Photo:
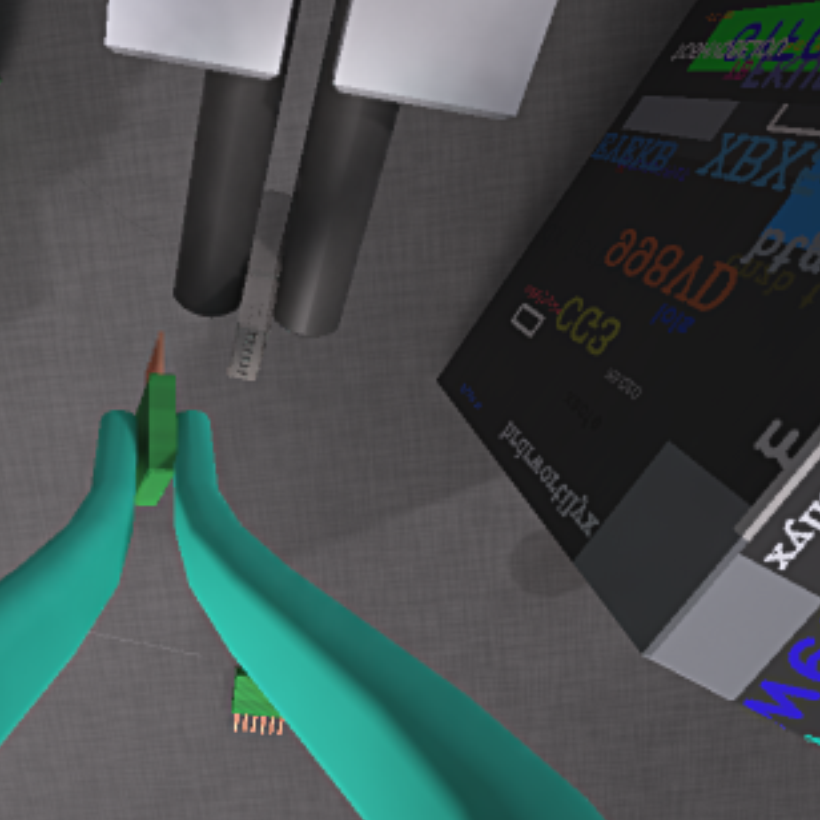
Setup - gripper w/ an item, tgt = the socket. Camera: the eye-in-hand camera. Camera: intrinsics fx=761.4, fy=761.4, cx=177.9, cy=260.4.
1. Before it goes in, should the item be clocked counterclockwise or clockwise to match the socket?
counterclockwise

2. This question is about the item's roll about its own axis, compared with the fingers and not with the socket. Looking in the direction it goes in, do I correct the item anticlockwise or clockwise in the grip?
anticlockwise

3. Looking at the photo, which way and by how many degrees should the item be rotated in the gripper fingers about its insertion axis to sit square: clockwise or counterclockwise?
counterclockwise, 9°

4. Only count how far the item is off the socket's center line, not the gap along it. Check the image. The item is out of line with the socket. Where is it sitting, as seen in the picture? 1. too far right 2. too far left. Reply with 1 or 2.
2

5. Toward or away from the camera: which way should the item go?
Toward the camera

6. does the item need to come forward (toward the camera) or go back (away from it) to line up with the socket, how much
forward, 5 mm

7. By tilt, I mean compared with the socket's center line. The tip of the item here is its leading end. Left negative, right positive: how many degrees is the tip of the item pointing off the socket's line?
-13°

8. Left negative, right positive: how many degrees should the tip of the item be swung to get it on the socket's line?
13°
